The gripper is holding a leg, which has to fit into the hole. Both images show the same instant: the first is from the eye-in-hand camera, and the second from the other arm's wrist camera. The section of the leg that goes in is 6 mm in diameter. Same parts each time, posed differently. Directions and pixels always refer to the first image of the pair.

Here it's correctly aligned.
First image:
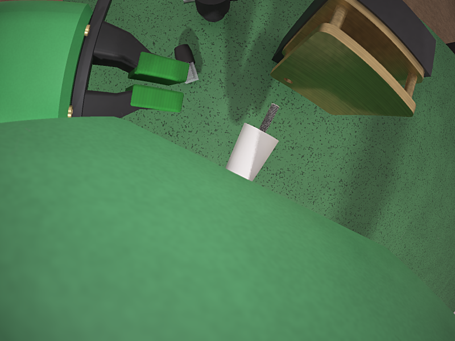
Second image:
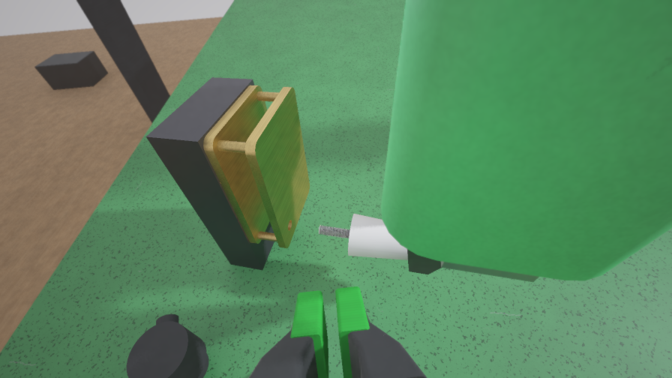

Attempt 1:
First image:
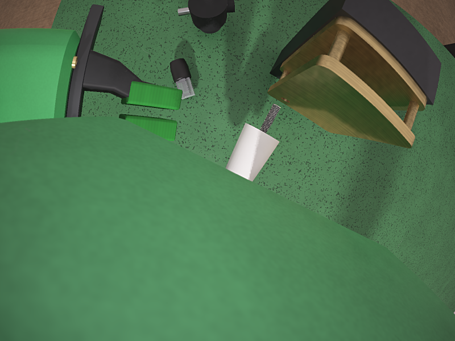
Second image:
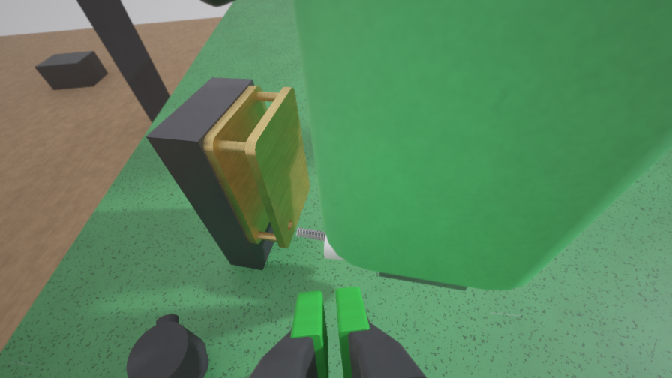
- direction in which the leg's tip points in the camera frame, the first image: [0.47, -0.86, -0.21]

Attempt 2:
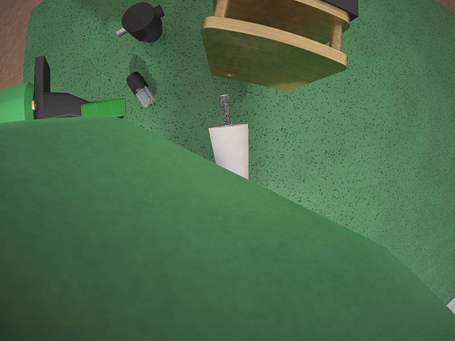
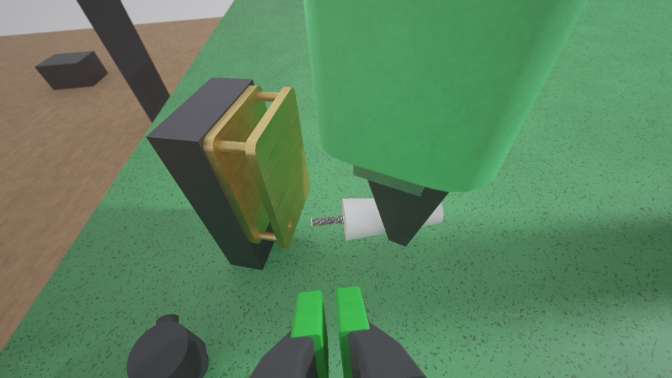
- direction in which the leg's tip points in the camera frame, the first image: [-0.11, -0.96, -0.25]

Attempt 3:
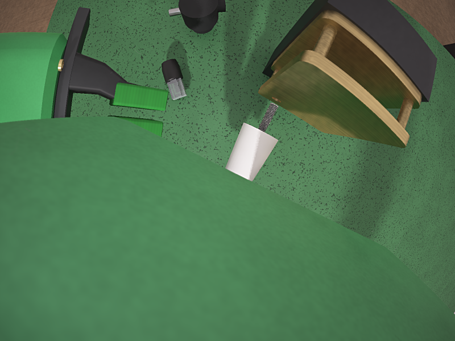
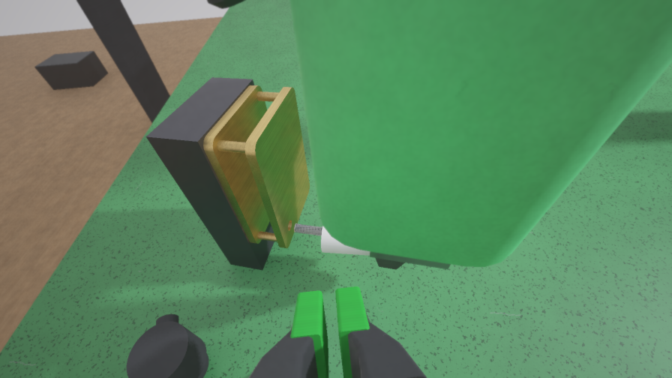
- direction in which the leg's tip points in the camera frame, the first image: [0.44, -0.87, -0.21]

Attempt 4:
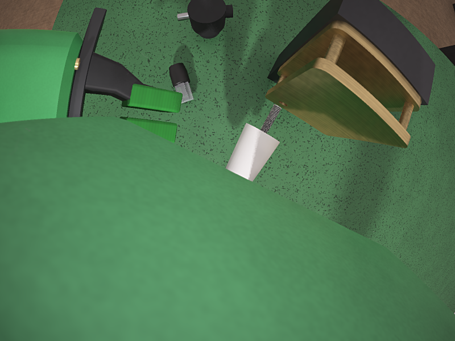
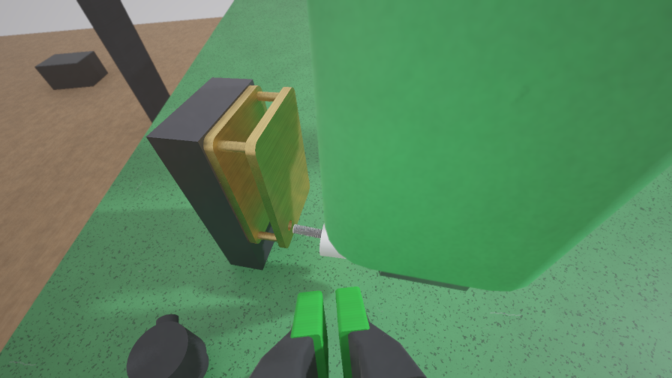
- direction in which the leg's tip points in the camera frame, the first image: [0.48, -0.85, -0.21]
